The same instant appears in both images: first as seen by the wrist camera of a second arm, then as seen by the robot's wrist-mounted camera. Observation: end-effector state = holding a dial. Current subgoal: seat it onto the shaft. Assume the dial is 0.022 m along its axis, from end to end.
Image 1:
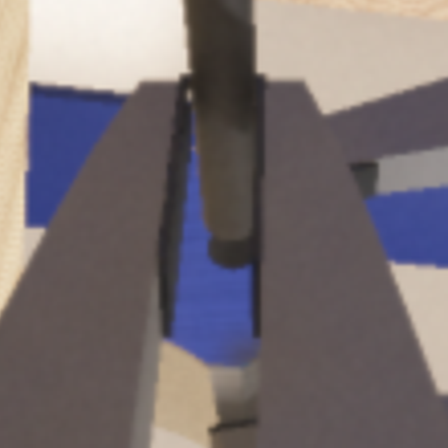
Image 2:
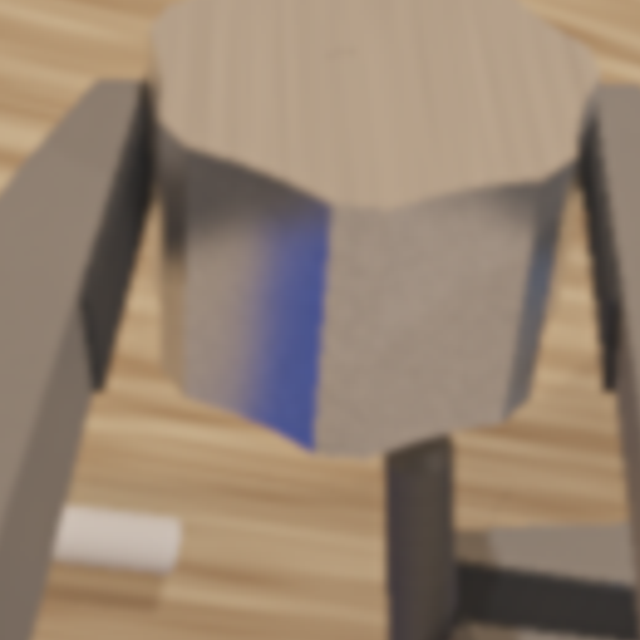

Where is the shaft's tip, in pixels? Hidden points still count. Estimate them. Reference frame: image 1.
(232, 221)

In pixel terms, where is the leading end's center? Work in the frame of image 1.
(234, 246)

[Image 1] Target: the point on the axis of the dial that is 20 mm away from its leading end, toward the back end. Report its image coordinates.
(246, 336)

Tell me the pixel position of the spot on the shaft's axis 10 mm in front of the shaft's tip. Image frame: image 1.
(234, 267)

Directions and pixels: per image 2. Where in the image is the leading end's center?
(353, 308)

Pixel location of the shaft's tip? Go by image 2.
(419, 439)

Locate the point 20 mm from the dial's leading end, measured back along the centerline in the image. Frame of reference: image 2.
(373, 94)

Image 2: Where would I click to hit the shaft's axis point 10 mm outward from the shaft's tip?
(419, 346)

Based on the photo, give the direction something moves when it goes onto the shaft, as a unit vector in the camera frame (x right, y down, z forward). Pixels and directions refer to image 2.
[-0.02, 0.83, 0.56]

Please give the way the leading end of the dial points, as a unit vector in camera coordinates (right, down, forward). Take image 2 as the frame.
[-0.12, 0.81, 0.58]

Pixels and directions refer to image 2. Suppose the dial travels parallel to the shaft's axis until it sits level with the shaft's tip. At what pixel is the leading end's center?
(358, 444)

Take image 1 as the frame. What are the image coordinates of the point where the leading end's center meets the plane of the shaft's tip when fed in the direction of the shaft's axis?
(230, 180)

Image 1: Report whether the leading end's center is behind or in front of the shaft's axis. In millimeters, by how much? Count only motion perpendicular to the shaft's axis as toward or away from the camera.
behind, 5.0 mm

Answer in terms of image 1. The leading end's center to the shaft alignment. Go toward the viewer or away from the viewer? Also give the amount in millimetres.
toward, 5.0 mm

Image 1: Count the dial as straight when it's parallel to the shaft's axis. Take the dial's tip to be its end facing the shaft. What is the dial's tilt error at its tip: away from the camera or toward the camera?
The tip is off by 5° away from the camera.

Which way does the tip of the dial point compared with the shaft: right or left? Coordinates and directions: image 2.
Left

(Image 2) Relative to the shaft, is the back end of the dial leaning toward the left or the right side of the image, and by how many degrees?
Toward the right side, 5 degrees
